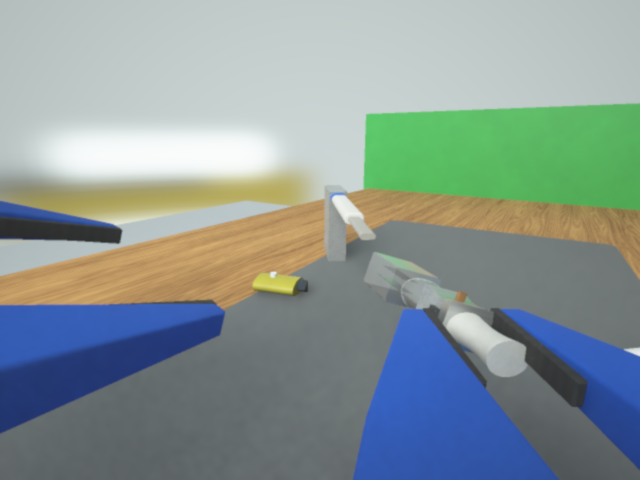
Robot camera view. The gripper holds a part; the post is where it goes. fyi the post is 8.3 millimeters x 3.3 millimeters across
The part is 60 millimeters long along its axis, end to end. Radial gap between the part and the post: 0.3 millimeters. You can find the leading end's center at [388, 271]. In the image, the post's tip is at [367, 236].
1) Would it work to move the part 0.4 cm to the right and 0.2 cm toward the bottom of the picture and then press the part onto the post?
No. Tilt the part's tail end 10 degrees to the left, pivoting on its leading end. Twist it 19 degrees anticlockwise, as seen from its tail end. Then make that move, and slide it straight on.

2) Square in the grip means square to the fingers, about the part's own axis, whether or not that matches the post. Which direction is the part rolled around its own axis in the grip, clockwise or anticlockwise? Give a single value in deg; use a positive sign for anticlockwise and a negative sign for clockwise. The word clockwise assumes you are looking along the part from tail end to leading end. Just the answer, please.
-18

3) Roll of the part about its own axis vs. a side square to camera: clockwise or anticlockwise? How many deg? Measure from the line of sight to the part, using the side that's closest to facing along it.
19 degrees anticlockwise

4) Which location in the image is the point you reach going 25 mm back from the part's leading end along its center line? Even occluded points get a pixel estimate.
[423, 297]

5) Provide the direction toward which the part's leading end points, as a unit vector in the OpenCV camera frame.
[-0.23, -0.22, 0.95]

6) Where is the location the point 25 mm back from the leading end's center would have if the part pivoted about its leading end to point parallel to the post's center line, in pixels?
[408, 300]

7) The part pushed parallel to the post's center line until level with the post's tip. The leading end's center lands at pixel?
[360, 232]
